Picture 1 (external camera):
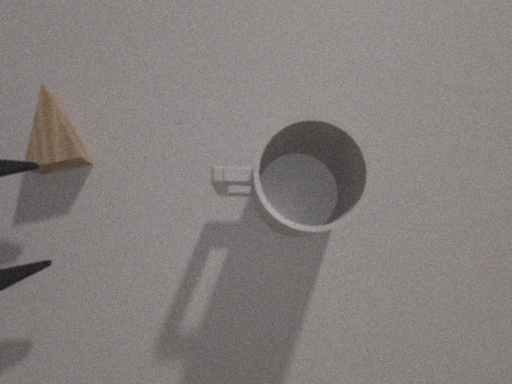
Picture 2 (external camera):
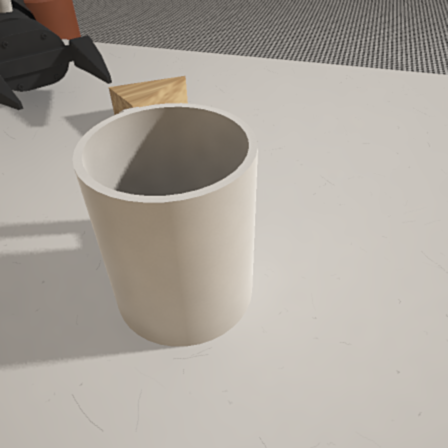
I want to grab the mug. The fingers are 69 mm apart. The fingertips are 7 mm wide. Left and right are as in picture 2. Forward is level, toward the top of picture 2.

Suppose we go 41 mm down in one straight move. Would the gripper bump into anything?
Yes
